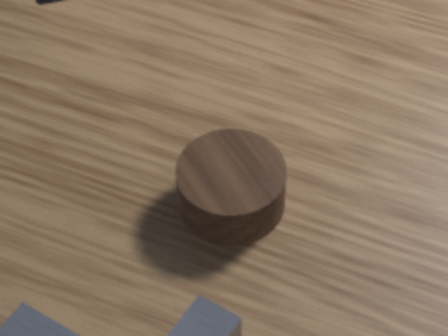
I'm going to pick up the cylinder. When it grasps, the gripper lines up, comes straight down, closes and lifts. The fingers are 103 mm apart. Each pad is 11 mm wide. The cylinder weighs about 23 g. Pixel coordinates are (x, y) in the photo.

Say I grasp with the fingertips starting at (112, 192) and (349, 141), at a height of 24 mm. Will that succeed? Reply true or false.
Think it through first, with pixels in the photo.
Way in: clear.
Between the pads: nothing. They close 2 mm short of it.
Answer: false
